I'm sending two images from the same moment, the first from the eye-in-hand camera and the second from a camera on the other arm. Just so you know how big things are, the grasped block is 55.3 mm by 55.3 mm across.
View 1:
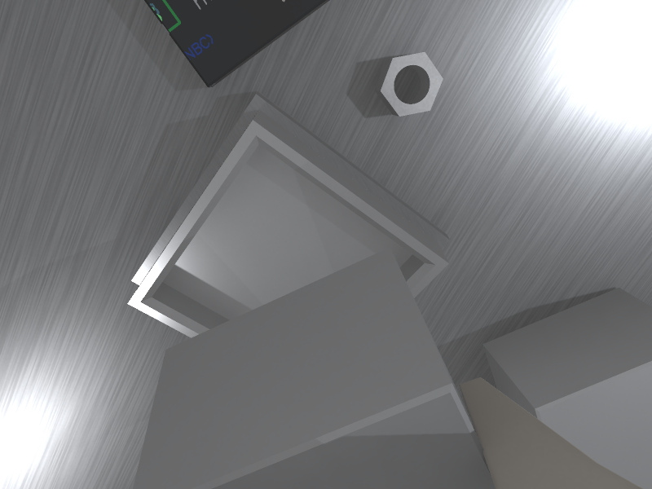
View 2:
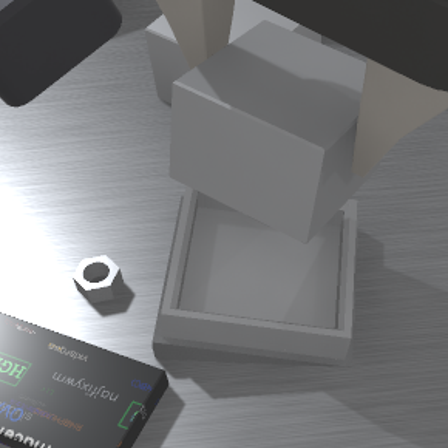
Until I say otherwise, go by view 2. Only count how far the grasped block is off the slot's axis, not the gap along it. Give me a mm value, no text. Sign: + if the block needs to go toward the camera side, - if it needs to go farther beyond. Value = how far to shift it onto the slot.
14.8
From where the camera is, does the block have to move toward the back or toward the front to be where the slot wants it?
front
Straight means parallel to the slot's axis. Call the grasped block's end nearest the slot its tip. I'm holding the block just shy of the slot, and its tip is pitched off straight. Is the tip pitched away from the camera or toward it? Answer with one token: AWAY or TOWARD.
TOWARD
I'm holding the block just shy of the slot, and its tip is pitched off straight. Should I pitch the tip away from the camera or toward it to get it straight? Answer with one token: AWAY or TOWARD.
AWAY
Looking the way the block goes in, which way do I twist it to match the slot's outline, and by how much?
Counterclockwise, 27°
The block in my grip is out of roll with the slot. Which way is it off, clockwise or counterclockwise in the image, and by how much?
Clockwise, by 27°.
